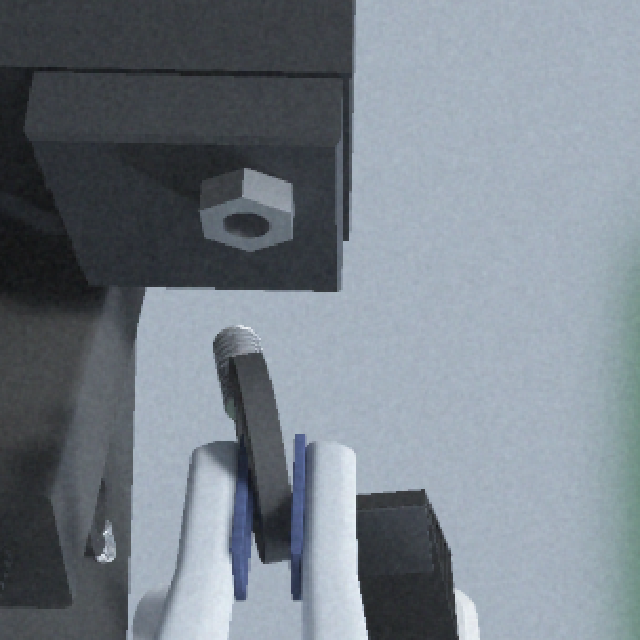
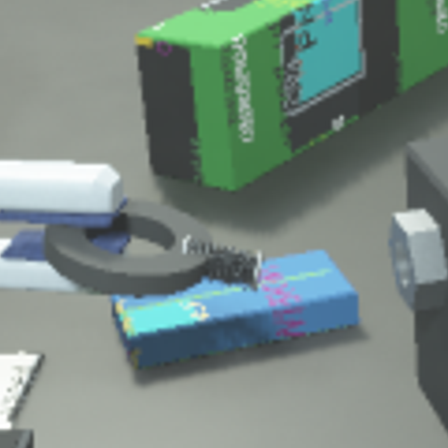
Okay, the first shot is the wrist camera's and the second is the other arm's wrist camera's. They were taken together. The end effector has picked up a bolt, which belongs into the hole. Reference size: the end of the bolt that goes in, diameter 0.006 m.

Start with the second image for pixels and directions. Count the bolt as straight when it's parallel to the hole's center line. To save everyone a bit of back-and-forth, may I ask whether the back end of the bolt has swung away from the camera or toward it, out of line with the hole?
Away

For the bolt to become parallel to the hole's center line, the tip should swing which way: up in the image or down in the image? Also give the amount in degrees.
21° up

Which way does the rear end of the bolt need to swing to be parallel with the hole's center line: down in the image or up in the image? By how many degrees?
21° down

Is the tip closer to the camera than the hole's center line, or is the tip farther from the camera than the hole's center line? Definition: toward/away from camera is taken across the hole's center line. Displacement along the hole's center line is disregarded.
farther

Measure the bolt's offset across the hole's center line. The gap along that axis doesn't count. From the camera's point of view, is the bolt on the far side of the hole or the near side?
The far side

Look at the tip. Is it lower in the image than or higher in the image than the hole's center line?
higher

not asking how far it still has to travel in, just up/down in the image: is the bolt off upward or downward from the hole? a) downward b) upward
b
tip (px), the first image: (235, 341)
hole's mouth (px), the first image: (246, 225)
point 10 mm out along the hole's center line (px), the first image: (242, 291)
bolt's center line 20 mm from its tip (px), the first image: (262, 465)
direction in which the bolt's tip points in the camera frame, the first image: [-0.21, -0.71, 0.67]
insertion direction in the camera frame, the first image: [0.03, -0.91, 0.41]
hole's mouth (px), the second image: (402, 262)
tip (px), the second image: (259, 272)
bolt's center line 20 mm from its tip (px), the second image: (119, 243)
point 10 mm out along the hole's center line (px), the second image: (331, 274)
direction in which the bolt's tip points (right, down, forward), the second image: [0.98, 0.19, -0.09]
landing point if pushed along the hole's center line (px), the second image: (393, 250)
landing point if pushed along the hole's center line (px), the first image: (244, 208)

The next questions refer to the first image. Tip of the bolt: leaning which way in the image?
Left

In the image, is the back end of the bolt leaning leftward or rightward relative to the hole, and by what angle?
Rightward, 11°
